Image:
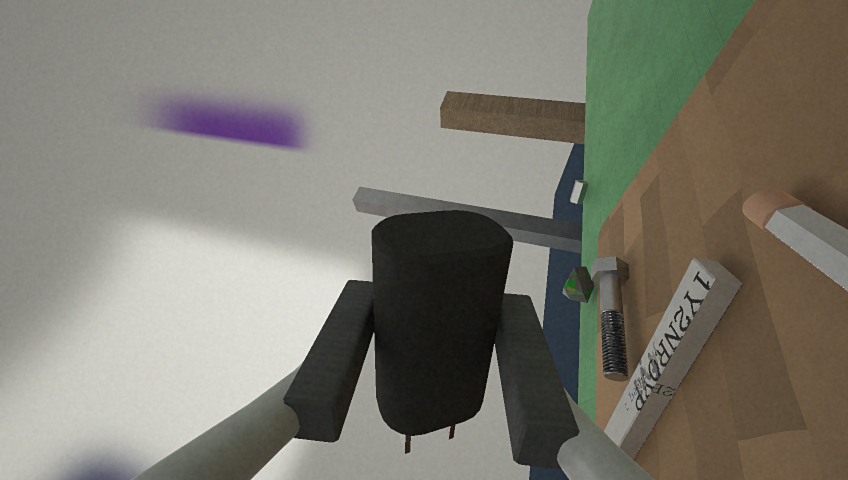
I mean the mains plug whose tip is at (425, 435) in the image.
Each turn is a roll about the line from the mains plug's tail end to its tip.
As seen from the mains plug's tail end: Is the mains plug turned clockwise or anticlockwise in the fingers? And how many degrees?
23.9° anticlockwise
